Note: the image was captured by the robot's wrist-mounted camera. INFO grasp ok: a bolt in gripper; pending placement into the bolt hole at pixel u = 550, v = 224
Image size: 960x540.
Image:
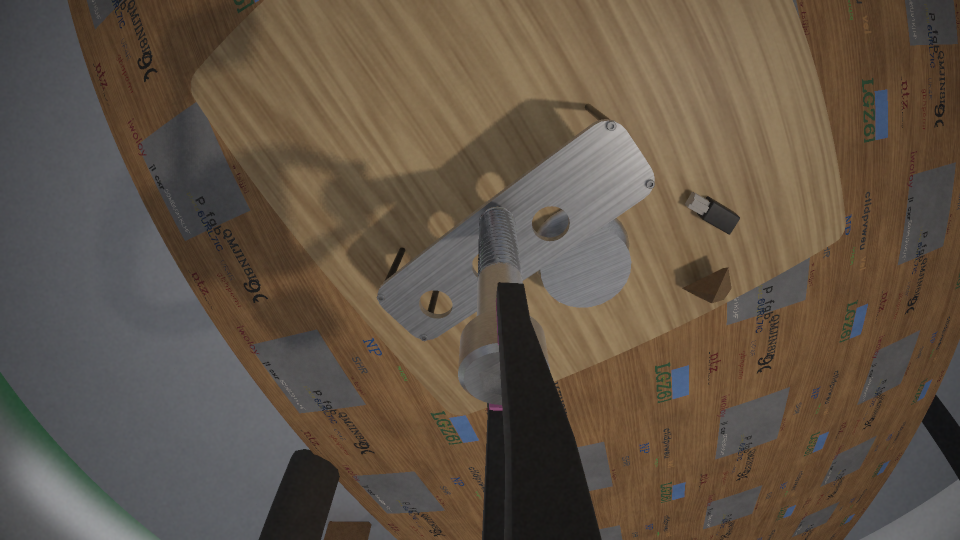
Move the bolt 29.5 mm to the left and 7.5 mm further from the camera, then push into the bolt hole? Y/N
No. That move goes the wrong way. Swing the bolt's rear end 4° nearer to the camera, pivoting on its leading end. Move the bolt 29.5 mm to the right and 7.5 mm further from the camera. Then push it straight in.
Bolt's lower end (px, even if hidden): (497, 222)
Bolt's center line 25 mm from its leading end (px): (498, 245)
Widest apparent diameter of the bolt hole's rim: 38 px
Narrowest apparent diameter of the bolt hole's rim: 35 px
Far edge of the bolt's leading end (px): (498, 236)
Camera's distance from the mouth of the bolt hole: 24.4 cm
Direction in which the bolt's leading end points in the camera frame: [0.01, -0.56, 0.83]
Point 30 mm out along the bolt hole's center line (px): (556, 248)
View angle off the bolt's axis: 28°
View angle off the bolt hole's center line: 24°
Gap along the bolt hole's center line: 7.7 mm
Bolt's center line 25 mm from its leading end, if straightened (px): (496, 242)
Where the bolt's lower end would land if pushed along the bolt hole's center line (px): (497, 216)
